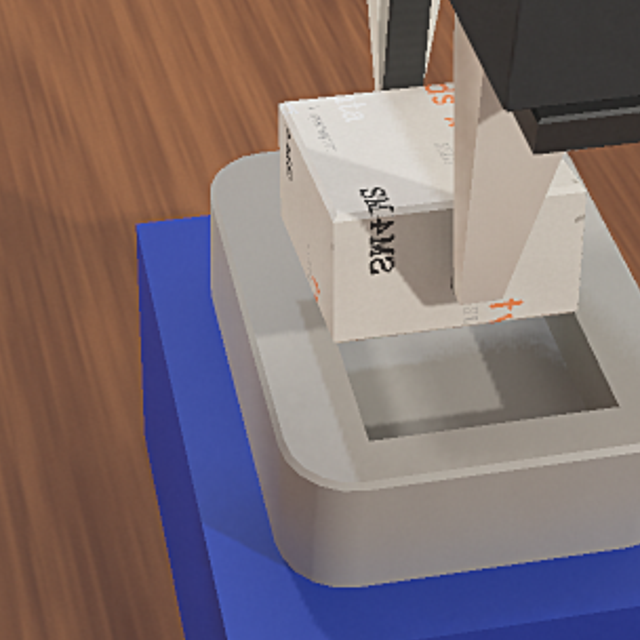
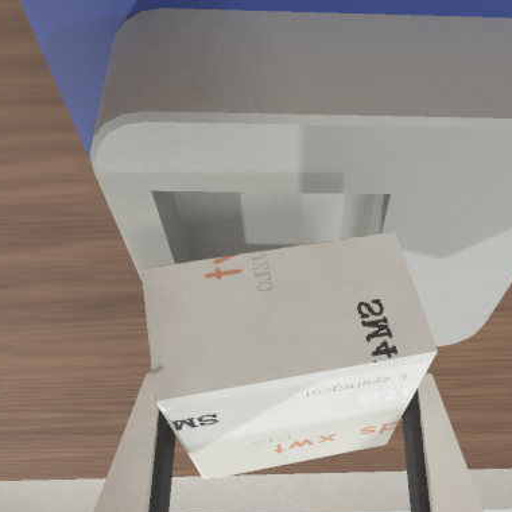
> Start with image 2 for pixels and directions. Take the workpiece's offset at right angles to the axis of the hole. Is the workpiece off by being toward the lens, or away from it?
Toward the lens, 8.3 mm.
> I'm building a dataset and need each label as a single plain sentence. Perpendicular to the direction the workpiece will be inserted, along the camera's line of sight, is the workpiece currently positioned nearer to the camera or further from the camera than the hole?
It is positioned nearer to the camera.
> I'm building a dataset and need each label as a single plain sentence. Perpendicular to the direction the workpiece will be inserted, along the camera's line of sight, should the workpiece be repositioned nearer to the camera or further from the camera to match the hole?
It should be repositioned further from the camera.
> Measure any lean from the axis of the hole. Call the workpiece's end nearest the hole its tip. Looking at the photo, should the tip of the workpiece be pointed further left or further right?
It should be pointed further right.
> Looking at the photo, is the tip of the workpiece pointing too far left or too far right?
It's pointing too far left.
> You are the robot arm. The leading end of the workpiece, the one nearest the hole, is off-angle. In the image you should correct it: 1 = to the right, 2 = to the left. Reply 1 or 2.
1
